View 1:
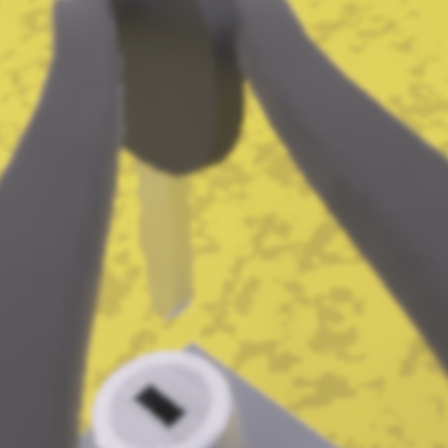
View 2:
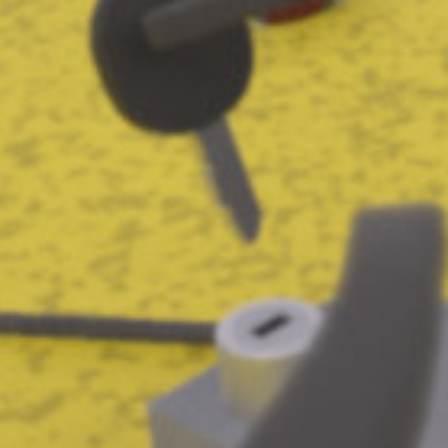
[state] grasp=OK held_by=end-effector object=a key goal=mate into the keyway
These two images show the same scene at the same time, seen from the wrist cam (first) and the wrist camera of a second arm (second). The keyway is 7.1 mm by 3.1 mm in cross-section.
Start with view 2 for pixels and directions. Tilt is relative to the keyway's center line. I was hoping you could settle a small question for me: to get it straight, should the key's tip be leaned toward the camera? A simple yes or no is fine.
No
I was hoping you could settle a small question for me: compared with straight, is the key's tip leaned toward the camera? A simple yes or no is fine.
Yes
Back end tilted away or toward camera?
away
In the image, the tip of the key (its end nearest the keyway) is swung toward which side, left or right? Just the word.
right
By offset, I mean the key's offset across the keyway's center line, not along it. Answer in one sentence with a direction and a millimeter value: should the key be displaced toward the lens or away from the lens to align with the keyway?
It should be displaced 4.2 mm toward the lens.
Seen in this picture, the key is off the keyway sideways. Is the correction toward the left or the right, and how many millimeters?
Toward the right, 1.9 mm
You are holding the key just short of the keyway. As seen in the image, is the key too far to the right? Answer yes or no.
No
